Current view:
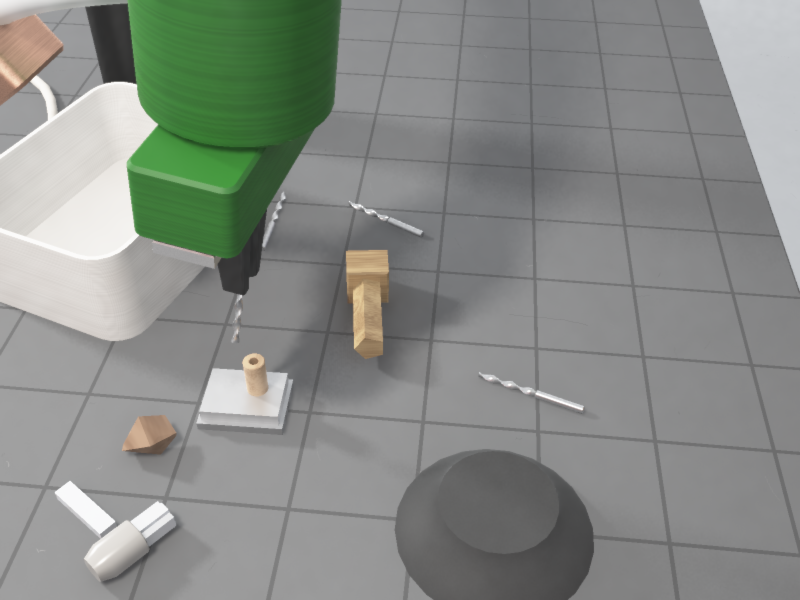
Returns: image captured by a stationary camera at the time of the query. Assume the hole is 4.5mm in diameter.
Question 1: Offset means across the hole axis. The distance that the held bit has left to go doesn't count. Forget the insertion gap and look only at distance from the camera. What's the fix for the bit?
Move it toward the camera.
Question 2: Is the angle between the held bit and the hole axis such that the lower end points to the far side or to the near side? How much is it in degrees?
5.9° to the near side
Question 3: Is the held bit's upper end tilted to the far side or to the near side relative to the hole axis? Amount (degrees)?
5.9° to the far side
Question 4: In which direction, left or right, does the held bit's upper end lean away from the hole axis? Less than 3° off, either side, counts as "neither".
right
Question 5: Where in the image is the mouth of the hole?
(253, 361)
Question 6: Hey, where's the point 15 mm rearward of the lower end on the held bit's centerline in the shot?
(237, 316)
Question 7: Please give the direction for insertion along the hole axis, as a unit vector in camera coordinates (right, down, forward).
[-0.01, 0.73, 0.68]
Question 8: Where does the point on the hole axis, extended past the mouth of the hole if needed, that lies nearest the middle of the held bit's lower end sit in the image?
(251, 344)
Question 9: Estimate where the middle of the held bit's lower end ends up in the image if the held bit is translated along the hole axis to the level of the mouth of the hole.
(237, 358)
